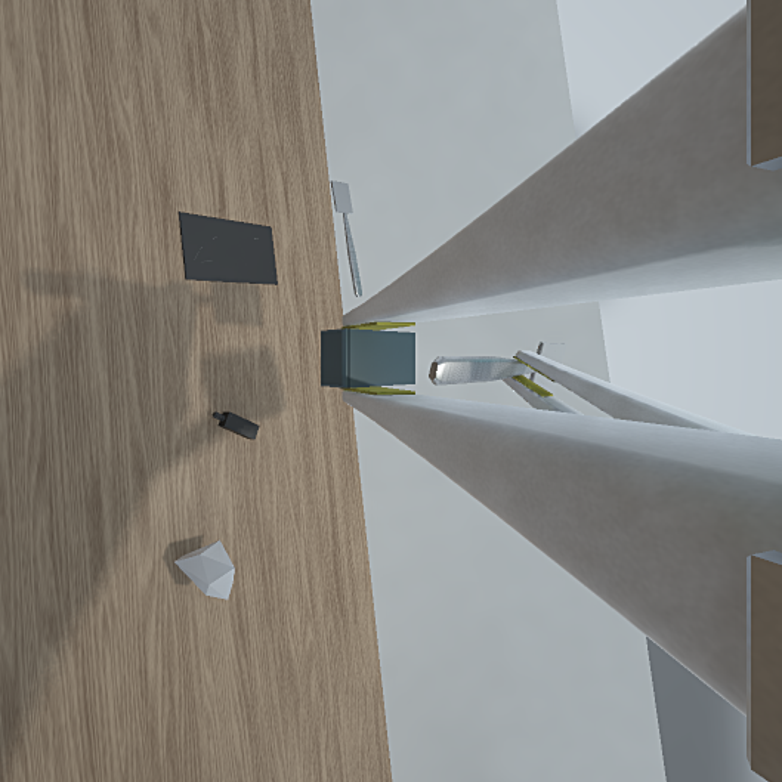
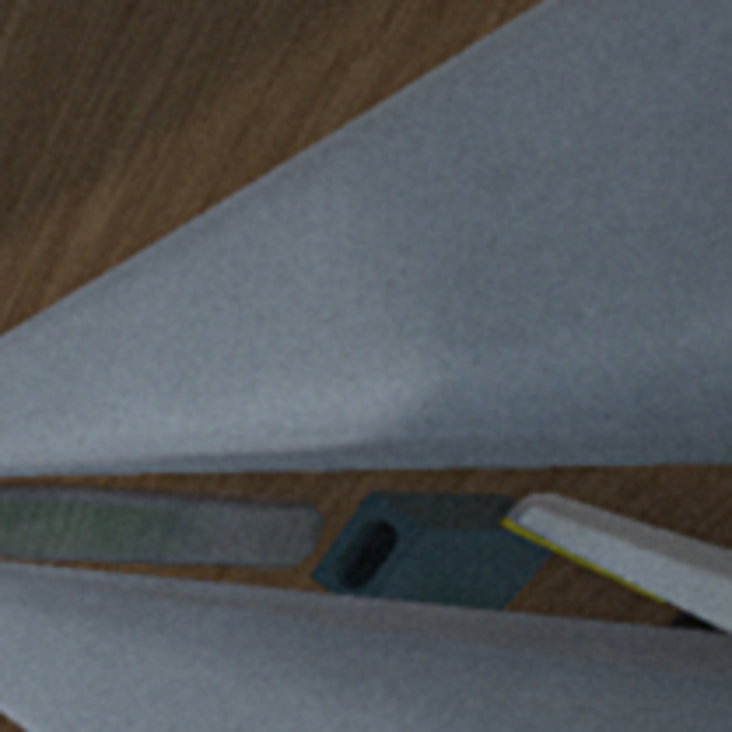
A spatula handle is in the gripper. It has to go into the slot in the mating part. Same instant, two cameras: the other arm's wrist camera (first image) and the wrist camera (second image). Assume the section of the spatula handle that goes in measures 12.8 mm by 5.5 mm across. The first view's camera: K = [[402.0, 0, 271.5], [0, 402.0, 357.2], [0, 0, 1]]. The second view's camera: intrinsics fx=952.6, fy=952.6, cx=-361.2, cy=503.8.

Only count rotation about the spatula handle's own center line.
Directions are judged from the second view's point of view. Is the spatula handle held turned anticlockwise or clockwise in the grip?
Clockwise
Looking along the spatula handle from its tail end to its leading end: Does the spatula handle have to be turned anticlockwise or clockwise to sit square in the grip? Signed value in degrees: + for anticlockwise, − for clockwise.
20
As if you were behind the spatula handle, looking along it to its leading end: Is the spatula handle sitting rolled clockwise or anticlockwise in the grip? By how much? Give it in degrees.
Clockwise, 20°
